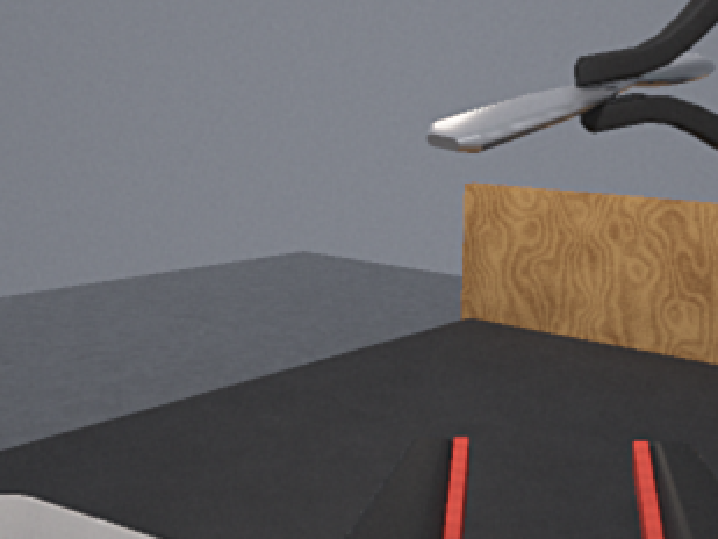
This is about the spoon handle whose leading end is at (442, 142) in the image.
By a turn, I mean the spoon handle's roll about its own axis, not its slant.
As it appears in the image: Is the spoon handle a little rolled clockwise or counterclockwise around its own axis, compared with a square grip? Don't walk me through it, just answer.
Clockwise
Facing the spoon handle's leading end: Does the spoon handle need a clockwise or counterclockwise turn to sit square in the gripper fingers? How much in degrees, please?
Counterclockwise, 9.7°
